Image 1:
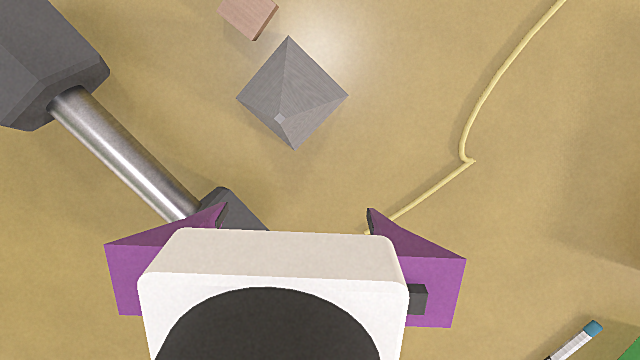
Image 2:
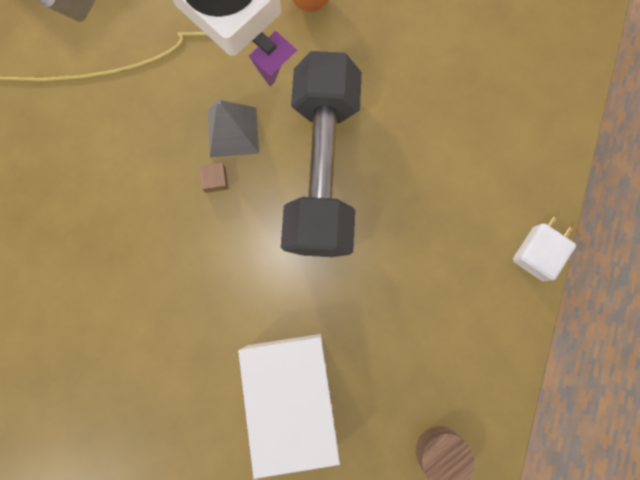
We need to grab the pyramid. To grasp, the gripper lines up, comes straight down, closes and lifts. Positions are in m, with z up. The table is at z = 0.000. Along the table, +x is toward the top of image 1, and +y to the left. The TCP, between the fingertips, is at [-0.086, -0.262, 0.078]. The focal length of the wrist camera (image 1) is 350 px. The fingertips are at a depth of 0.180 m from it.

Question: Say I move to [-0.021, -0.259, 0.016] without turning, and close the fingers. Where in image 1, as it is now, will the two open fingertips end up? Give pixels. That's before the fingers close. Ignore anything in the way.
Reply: [238, 65] and [354, 70]

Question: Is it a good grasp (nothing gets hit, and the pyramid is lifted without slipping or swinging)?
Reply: No

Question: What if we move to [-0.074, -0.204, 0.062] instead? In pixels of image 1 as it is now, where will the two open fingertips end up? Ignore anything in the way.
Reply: [127, 173] and [257, 178]

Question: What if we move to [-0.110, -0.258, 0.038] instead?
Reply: [241, 212] and [351, 217]

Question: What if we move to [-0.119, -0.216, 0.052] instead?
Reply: [170, 236] and [284, 240]

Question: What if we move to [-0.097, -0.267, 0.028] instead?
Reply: [256, 188] and [364, 192]

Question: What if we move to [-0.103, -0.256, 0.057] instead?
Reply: [229, 216] and [349, 221]

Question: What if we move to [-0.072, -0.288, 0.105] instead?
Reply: [270, 206] and [436, 213]

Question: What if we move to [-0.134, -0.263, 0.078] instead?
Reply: [238, 283] and [363, 288]

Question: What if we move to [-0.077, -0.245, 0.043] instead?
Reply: [212, 166] and [331, 171]
